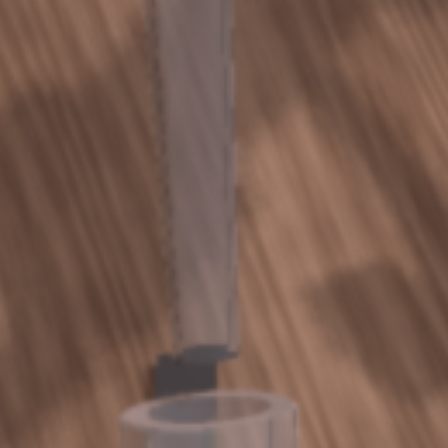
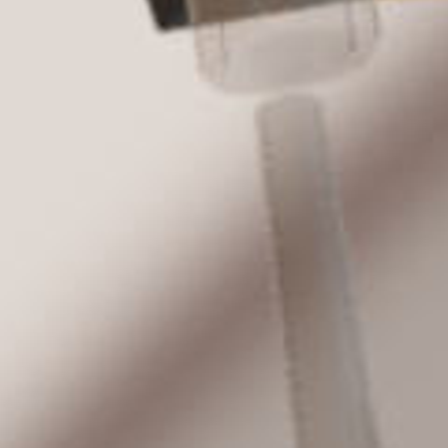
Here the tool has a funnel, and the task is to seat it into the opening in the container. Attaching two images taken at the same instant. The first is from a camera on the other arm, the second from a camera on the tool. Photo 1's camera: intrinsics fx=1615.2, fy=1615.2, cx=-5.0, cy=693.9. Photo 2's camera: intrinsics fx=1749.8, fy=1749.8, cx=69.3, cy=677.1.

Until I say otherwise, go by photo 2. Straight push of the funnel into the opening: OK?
Yes. It's lined up and straight, so slide it straight in.
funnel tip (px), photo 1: (206, 357)
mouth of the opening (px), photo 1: (207, 409)
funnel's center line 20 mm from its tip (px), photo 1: (195, 145)
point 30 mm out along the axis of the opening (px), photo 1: (191, 89)
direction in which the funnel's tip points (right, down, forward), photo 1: [0.10, 0.92, 0.37]
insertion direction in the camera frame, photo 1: [0.10, 0.93, 0.36]
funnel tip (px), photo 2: (287, 106)
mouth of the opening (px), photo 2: (289, 59)
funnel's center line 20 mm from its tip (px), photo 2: (317, 311)
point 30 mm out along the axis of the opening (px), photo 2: (333, 363)
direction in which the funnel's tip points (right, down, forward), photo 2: [-0.14, -0.99, 0.06]
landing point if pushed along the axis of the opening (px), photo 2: (280, 57)
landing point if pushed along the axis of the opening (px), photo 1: (208, 406)
